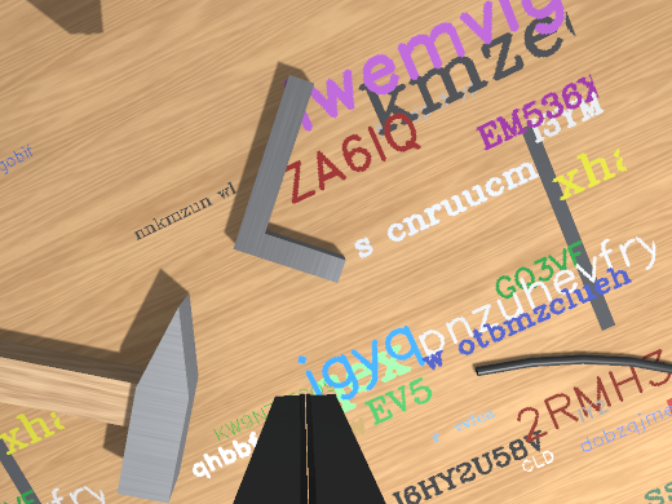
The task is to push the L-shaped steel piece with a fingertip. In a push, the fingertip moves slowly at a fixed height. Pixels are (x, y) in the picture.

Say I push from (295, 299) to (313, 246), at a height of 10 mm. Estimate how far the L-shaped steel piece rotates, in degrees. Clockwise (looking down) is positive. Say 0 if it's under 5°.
-15
